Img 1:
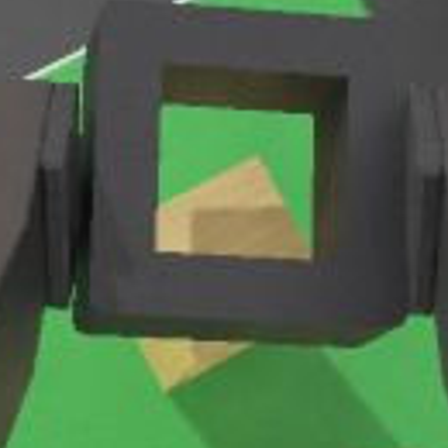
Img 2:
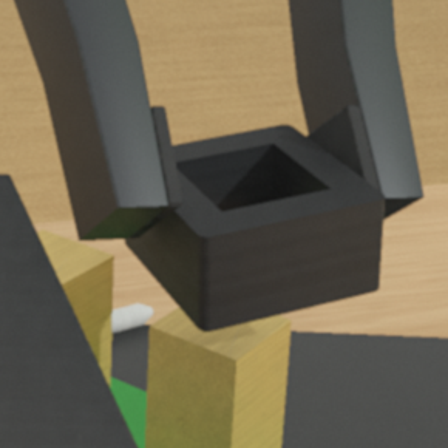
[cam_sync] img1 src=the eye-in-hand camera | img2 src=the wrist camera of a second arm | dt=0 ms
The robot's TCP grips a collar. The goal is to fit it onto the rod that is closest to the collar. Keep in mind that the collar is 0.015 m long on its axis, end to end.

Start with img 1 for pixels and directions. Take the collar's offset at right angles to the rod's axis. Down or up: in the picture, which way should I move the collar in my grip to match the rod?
down

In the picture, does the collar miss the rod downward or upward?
It misses upward in the picture.

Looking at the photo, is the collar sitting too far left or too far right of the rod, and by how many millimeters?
Too far left, 1.5 mm

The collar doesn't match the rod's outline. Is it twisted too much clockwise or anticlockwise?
clockwise

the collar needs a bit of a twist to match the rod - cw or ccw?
ccw

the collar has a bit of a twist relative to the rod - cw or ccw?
cw

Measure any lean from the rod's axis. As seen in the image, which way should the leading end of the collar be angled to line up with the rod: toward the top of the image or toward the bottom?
top

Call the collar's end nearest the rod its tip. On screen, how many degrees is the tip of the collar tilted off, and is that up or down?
2°, down

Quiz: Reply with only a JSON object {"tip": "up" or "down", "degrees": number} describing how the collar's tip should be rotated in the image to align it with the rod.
{"tip": "up", "degrees": 2}

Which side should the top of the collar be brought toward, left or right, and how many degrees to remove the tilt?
Left, 4°

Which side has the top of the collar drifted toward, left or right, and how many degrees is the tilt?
Right, 4°
